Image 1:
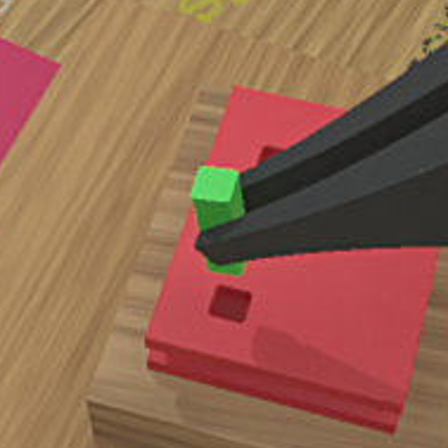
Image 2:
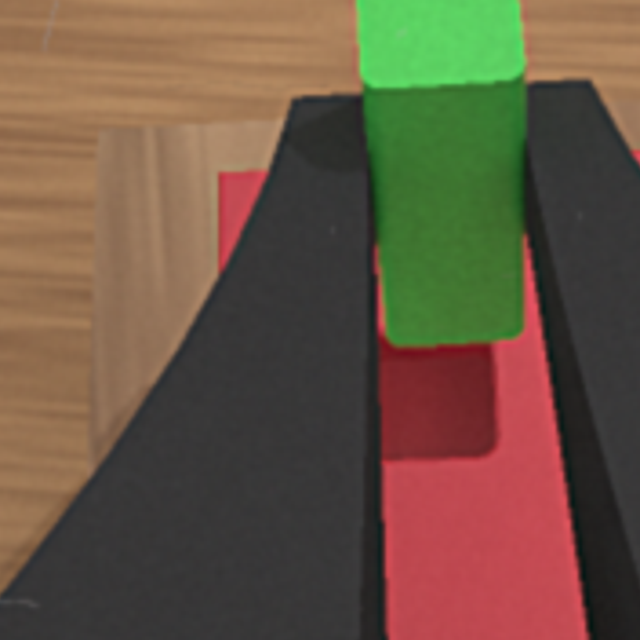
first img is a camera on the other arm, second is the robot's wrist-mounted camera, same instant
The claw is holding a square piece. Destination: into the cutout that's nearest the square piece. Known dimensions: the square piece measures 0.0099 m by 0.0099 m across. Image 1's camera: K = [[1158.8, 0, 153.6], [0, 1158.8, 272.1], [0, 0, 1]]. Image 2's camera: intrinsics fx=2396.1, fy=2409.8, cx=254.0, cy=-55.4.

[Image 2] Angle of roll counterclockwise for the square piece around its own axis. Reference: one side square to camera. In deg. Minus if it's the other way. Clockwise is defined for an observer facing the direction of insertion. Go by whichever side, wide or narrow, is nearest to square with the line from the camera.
1
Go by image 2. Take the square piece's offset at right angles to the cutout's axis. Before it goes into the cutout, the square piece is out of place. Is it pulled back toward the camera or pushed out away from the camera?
Pushed out
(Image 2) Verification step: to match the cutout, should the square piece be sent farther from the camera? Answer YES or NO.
NO
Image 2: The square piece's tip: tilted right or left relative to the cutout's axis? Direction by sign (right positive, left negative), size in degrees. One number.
-2
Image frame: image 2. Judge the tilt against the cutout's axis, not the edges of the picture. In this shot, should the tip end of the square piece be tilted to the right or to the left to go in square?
It should be tilted to the right.
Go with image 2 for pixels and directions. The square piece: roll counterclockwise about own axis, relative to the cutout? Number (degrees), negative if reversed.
2
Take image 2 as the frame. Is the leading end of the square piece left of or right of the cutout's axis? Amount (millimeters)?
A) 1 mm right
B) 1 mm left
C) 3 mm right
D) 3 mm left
C
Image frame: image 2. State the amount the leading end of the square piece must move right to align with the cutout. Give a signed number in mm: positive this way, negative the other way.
-3
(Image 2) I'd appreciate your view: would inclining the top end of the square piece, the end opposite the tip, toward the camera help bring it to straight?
Yes
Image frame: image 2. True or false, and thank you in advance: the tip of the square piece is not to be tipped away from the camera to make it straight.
False
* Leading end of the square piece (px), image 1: (228, 258)
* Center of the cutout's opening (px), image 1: (230, 303)
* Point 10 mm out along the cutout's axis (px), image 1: (231, 285)
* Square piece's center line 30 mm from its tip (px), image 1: (215, 189)
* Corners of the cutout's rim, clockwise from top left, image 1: (217, 283), (253, 292), (243, 323), (207, 314)
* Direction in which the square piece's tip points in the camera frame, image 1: [0.16, 0.55, 0.82]
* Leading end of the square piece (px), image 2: (451, 281)
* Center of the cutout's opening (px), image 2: (428, 393)
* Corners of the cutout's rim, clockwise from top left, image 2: (361, 333), (490, 327), (497, 454), (364, 459)
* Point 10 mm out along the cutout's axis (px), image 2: (420, 348)
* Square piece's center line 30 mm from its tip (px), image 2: (439, 37)
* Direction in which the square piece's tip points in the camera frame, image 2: [0.09, 0.61, 0.79]
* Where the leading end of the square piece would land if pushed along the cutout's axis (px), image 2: (463, 371)
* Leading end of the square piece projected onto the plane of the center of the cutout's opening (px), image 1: (227, 293)
